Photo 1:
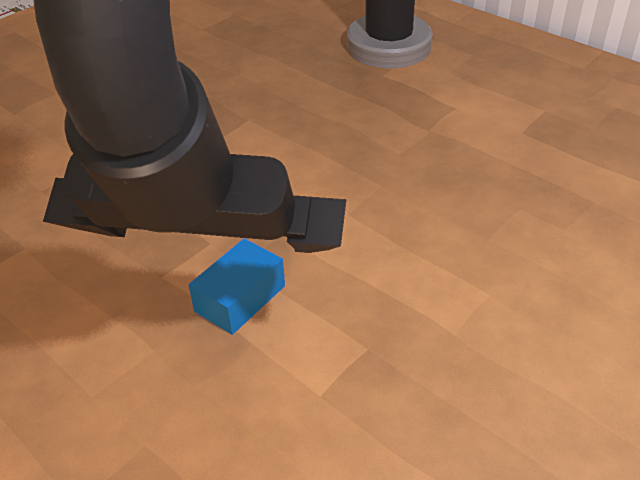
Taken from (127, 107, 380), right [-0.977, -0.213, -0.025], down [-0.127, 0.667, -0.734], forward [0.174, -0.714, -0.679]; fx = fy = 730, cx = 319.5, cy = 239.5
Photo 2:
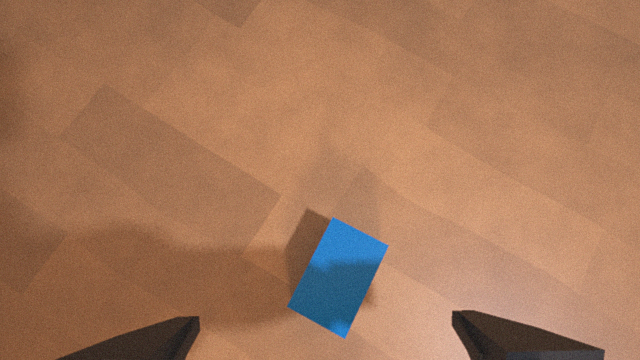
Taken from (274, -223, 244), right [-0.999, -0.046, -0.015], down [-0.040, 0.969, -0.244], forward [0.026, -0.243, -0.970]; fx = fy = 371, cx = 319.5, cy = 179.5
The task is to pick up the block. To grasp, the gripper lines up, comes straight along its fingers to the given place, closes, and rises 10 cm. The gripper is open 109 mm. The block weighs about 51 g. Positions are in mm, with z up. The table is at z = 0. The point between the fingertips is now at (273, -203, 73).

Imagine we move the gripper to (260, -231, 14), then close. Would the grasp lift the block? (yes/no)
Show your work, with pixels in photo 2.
Open fingertips: (258, 262) and (439, 258)
Their height above the table: 14 mm
Way in: clear.
The fingers overlap it by 16 mm from their tips.
Width at the pads: 47 mm
Once gripped, the pads press on it about 10° from head-on.
Weight: about 51 g
Center of mass: (337, 275)
The pads can hold that.
Answer: yes

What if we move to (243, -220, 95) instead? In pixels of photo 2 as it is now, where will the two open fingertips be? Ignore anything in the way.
(263, 288) and (547, 281)

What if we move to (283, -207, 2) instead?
(222, 301) and (396, 297)

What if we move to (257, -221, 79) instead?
(238, 282) and (492, 276)

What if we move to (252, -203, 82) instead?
(244, 329) and (511, 323)

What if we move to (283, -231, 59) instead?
(196, 258) and (419, 253)

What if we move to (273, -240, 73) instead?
(209, 238) and (447, 232)
